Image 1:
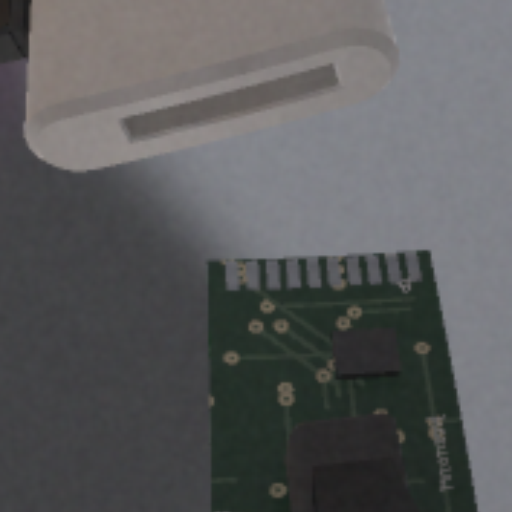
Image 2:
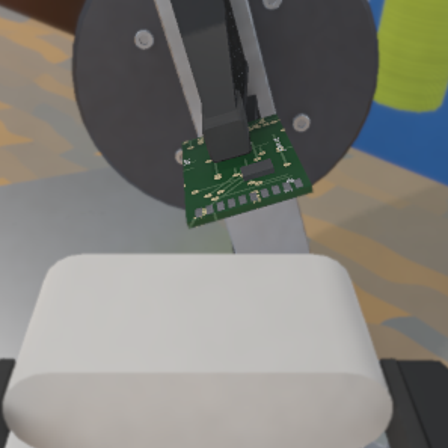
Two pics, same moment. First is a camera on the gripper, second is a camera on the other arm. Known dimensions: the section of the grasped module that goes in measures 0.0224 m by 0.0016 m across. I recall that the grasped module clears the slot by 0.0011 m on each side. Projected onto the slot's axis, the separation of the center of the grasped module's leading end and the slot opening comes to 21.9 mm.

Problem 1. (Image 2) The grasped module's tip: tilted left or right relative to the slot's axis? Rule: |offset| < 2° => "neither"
Right
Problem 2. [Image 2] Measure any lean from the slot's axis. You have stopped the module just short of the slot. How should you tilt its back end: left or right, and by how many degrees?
Right, 3°
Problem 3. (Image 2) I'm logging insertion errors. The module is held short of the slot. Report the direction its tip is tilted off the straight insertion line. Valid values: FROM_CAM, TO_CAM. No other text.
TO_CAM
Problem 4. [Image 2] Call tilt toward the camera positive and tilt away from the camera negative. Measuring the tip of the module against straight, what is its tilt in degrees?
+4°
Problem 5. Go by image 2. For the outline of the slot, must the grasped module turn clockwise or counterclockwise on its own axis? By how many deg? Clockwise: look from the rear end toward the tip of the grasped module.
Counterclockwise, 17°
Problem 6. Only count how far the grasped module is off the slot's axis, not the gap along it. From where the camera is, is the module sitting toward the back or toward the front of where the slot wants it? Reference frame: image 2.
front
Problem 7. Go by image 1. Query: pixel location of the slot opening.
x=231, y=105
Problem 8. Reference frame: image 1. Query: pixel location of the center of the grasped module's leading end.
x=319, y=260
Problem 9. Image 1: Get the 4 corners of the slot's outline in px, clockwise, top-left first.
x=121, y=120, x=333, y=65, x=340, y=87, x=132, y=140
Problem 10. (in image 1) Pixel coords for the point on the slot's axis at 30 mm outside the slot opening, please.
x=259, y=332
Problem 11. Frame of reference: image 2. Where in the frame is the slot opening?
x=214, y=289
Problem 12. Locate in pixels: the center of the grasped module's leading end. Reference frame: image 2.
x=249, y=207
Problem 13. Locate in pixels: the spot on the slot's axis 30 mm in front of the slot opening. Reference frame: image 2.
x=210, y=197
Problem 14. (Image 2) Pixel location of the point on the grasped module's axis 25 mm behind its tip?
x=236, y=158
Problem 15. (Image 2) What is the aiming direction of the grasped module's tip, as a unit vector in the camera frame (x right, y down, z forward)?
[0.04, 0.48, -0.88]
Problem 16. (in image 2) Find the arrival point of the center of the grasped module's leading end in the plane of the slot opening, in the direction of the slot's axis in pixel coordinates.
x=259, y=277
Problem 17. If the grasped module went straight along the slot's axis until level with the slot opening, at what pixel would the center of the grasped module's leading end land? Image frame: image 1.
x=291, y=102
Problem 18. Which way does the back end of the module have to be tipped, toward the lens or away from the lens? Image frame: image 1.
Away from the lens
